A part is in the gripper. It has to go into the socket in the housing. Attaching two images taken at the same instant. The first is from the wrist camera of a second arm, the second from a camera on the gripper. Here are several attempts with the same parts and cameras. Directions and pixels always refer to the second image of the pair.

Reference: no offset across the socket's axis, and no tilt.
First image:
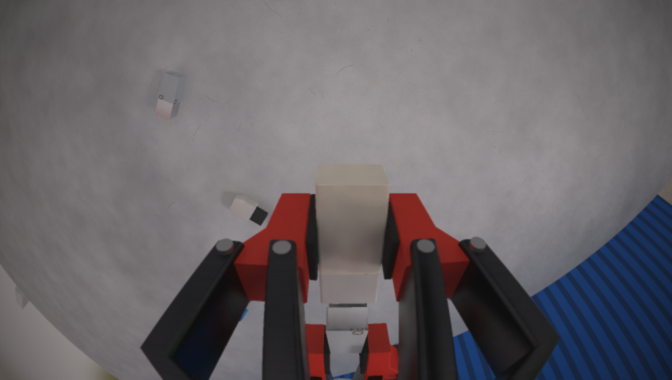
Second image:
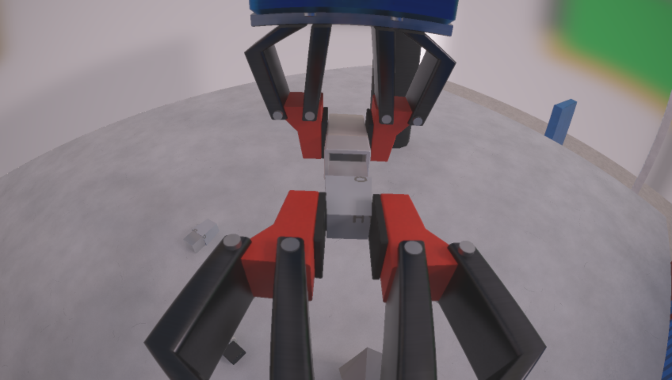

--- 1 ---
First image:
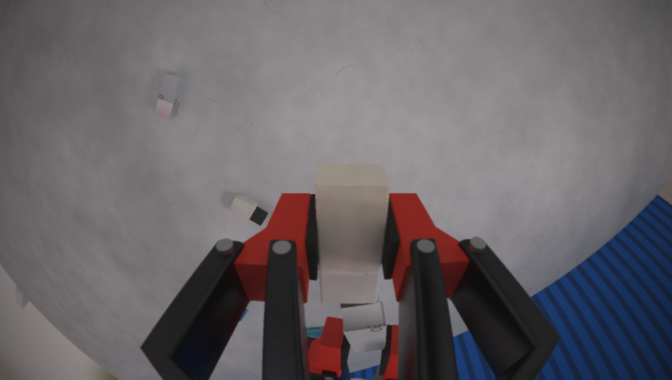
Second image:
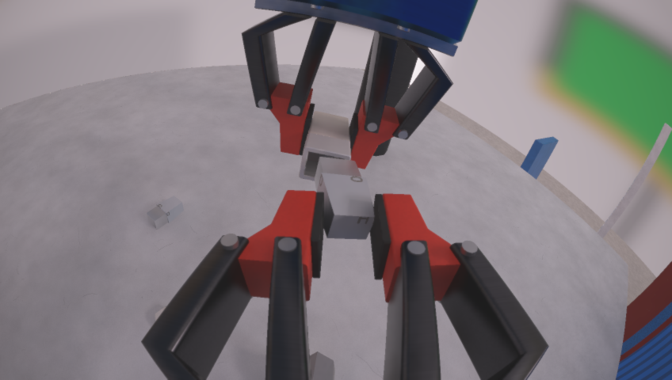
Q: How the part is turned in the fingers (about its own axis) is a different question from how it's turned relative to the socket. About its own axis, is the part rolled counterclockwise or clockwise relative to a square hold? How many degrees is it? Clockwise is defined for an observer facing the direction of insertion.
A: clockwise, 12 degrees
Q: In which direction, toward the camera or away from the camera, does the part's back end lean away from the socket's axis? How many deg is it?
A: away, 2 degrees
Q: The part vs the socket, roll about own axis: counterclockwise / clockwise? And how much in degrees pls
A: 0 degrees
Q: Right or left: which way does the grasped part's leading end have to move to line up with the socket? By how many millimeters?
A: left, 4.4 mm
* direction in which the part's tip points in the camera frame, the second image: [-0.16, -0.61, 0.78]

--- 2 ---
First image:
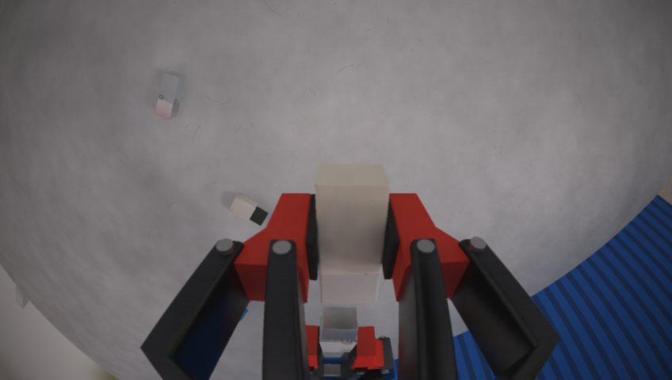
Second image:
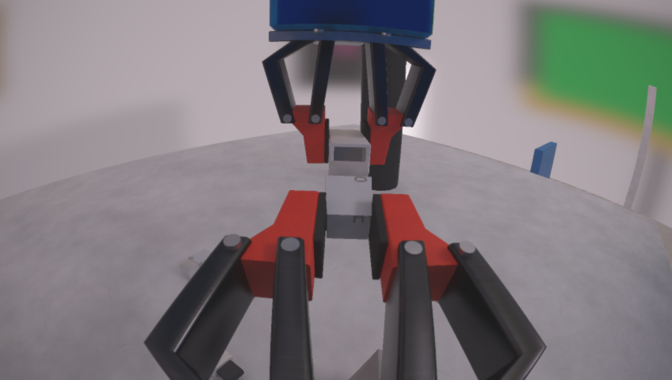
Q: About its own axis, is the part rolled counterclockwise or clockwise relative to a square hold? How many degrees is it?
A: 0 degrees
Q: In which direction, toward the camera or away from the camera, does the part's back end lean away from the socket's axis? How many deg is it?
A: away, 13 degrees
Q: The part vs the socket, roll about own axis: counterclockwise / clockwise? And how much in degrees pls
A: 0 degrees
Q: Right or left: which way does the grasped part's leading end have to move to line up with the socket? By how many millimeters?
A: right, 2.8 mm
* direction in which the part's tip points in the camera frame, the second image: [0.02, -0.57, 0.82]

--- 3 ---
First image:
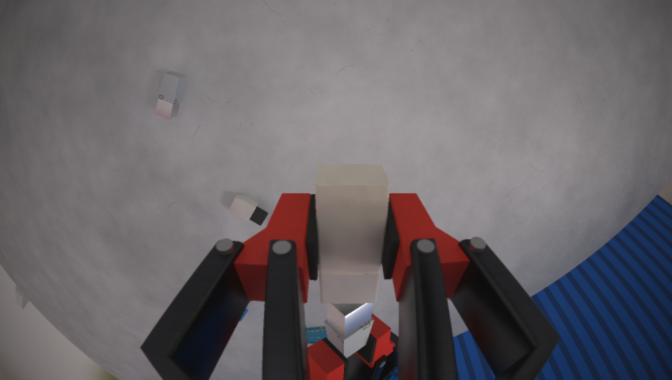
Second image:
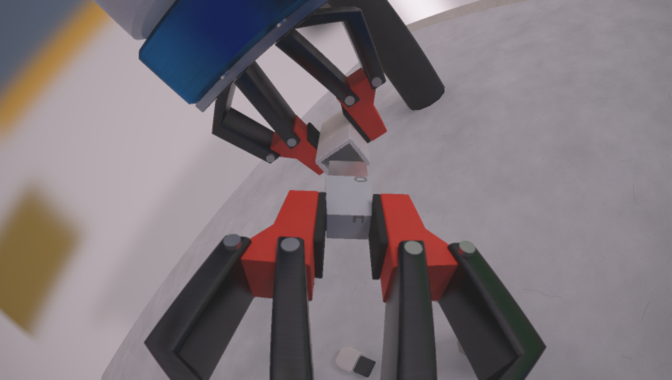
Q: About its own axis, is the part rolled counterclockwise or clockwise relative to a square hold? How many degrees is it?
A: 0 degrees
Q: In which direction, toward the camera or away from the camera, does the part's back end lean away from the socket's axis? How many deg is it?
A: 0 degrees
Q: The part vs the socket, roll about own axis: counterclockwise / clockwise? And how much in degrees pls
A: clockwise, 39 degrees
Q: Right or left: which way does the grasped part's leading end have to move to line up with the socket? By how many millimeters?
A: left, 1.7 mm
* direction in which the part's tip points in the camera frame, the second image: [0.02, -0.57, 0.82]

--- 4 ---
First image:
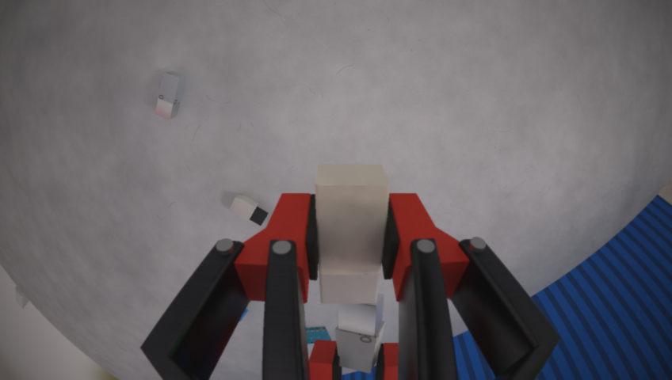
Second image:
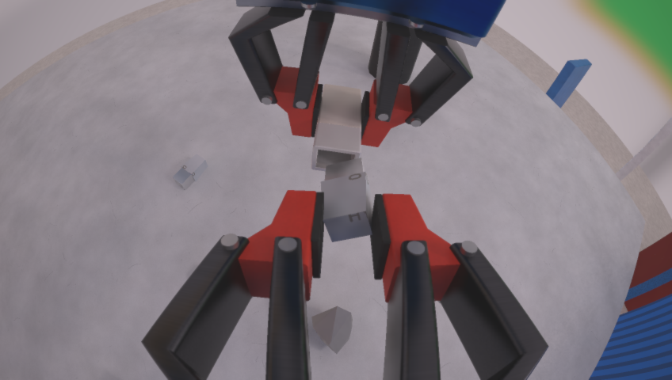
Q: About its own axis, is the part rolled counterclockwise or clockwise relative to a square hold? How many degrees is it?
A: counterclockwise, 17 degrees
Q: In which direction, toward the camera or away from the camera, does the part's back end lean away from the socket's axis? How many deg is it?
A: toward, 20 degrees
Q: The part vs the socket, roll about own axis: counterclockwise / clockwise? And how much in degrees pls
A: counterclockwise, 24 degrees
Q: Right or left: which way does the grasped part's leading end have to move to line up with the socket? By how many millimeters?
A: left, 5.6 mm
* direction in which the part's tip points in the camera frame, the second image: [0.02, -0.57, 0.82]
